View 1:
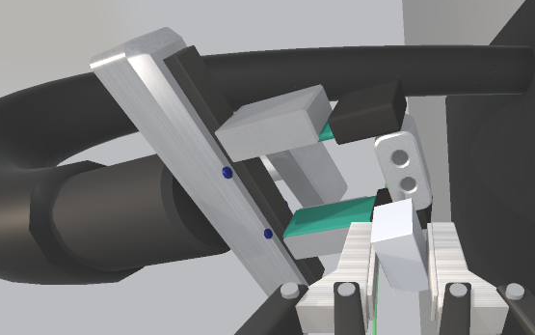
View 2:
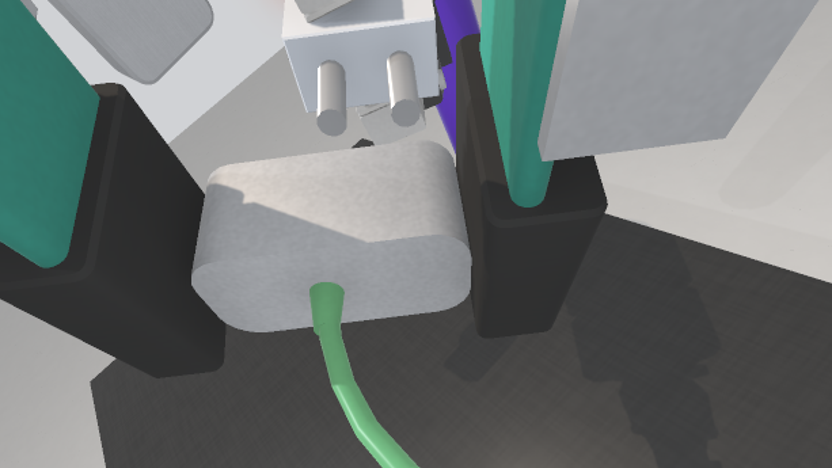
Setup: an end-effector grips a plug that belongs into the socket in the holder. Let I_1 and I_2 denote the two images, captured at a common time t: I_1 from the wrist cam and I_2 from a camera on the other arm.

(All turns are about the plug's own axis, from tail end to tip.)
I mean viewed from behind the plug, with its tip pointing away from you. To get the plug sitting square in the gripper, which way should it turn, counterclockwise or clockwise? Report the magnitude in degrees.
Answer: Clockwise, 16°

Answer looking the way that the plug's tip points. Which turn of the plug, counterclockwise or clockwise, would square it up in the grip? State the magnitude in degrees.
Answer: Clockwise, 16°
